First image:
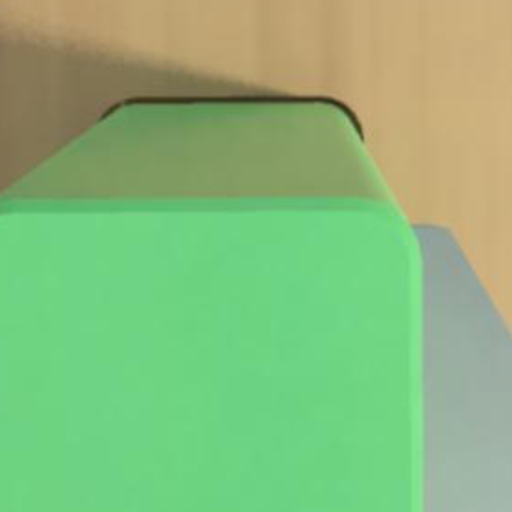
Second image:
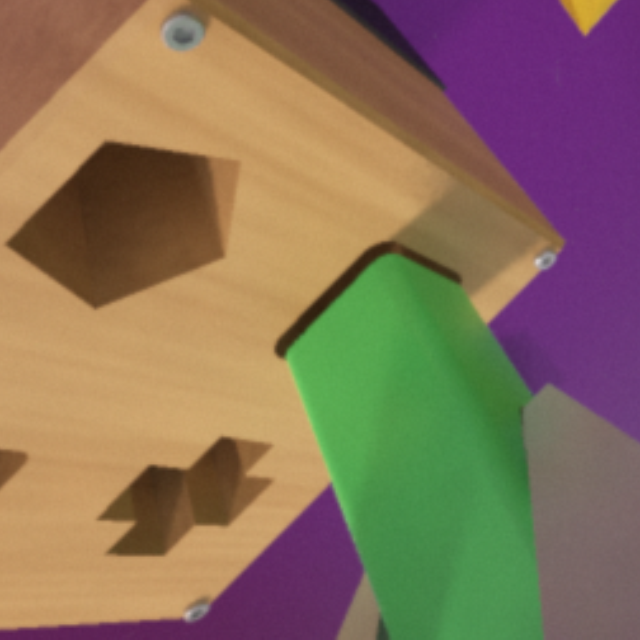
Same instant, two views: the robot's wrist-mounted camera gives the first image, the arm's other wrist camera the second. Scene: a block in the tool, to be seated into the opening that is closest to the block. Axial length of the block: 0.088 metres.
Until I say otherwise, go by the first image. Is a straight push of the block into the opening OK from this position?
Yes. It's lined up and straight, so guide it straight in.
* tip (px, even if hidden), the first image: (228, 228)
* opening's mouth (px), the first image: (229, 231)
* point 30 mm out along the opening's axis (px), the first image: (222, 275)
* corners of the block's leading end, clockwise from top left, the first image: (108, 110), (347, 108), (348, 346), (111, 347)
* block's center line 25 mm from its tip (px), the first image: (221, 264)
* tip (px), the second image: (378, 319)
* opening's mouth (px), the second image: (374, 313)
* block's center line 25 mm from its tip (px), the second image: (432, 426)
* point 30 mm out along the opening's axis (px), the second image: (439, 444)
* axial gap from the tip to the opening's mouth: 1.5 mm
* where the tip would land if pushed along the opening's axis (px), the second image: (375, 314)
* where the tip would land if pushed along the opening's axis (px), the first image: (229, 226)
